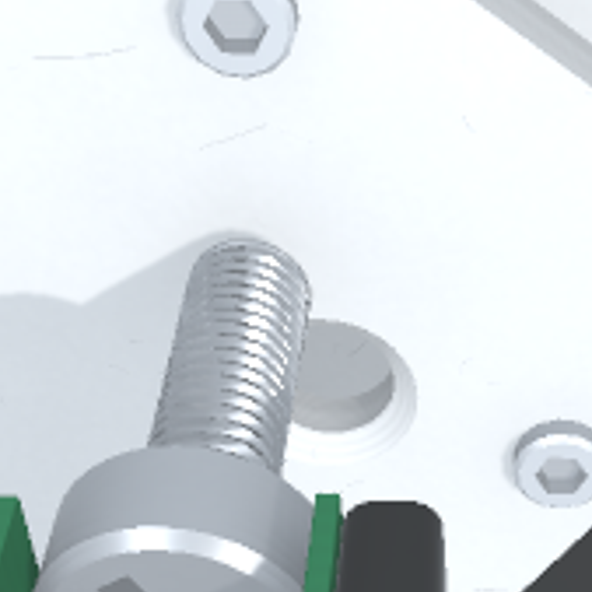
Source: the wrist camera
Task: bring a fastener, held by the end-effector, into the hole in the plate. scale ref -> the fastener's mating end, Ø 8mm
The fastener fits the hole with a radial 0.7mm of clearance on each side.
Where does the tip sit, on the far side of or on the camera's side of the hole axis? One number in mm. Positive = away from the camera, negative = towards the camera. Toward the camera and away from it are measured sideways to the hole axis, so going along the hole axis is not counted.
-9
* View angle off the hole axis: 38°
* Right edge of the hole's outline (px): x=391, y=407
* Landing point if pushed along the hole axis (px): x=253, y=271
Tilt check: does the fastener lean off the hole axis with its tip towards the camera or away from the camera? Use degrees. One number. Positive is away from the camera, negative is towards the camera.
-1
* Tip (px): x=250, y=287
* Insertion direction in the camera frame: [-0.01, -0.71, 0.70]
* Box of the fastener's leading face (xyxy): [190, 237, 310, 335]
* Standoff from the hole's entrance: 2 mm
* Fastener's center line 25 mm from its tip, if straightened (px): x=200, y=552
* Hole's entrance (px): x=325, y=395
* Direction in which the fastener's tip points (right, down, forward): [0.01, -0.72, 0.69]
